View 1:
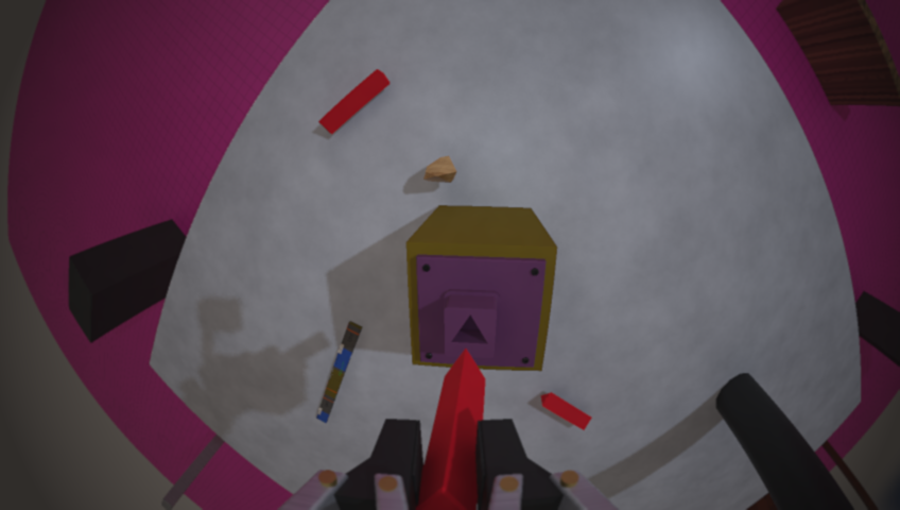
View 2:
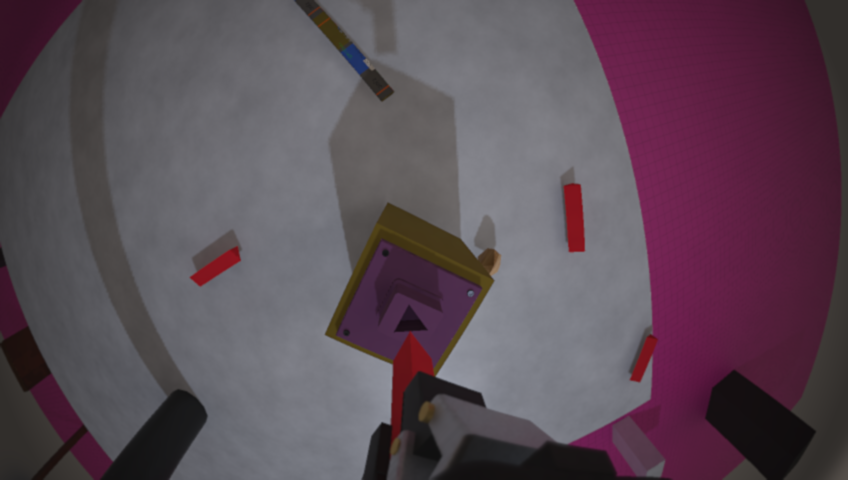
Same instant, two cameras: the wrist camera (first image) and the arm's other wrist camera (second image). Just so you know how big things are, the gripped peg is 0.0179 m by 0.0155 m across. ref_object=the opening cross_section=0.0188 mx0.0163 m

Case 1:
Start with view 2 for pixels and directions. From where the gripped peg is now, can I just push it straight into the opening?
Yes. It's lined up and straight, so push it straight in.
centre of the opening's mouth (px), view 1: [469, 333]
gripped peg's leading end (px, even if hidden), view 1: [465, 366]
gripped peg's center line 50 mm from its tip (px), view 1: [451, 456]
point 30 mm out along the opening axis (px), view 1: [465, 369]
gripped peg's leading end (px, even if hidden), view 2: [411, 349]
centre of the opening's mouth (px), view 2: [410, 322]
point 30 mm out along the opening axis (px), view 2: [411, 351]
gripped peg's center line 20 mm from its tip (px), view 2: [412, 374]
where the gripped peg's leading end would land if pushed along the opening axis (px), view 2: [410, 322]
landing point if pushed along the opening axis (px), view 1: [469, 333]
